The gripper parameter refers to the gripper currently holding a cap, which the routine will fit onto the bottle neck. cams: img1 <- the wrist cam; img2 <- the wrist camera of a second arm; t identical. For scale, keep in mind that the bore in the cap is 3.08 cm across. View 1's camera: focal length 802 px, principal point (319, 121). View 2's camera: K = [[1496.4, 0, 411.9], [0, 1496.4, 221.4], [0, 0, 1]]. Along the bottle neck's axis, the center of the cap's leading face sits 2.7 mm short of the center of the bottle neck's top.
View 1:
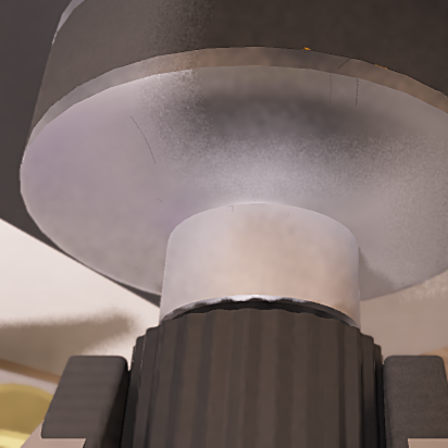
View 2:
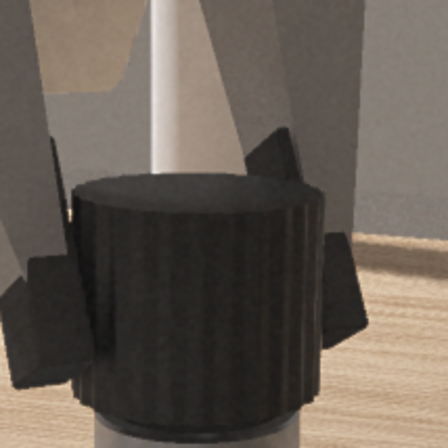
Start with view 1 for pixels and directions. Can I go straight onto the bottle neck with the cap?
Yes. It's lined up and straight, so push it straight on.
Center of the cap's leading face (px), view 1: (258, 356)
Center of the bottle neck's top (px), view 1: (259, 339)
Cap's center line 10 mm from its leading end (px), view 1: (255, 429)
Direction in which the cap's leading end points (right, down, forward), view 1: [0.00, -0.81, 0.58]
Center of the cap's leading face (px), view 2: (197, 387)
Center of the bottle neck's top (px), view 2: (198, 406)
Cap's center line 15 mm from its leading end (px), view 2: (198, 286)
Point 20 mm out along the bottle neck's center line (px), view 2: (200, 271)
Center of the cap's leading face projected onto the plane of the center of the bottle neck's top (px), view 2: (197, 405)
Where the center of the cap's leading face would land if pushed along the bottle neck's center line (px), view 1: (259, 338)
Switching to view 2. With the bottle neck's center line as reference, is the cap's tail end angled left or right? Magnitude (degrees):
0 degrees
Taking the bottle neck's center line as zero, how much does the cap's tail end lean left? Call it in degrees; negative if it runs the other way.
0
